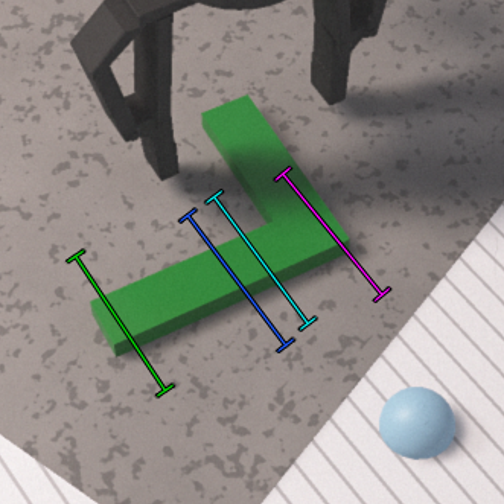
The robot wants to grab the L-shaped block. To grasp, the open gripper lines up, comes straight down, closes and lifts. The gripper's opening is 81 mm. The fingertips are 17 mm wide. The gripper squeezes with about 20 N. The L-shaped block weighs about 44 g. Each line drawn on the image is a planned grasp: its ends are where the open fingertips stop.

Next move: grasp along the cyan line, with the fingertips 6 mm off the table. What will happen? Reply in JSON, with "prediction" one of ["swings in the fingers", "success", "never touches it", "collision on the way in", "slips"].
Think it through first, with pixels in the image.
Open fingertips: (214, 197) and (307, 323)
Way in: clear.
The fingers overlap it by 4 mm from their tips.
Width at the pads: 25 mm
Once gripped, the pads press on it head-on.
Weight: about 44 g
Center of mass: (237, 230), 19 mm horizontally from the middle of where it's gripped
The pads can hold that.
Answer: {"prediction": "success"}
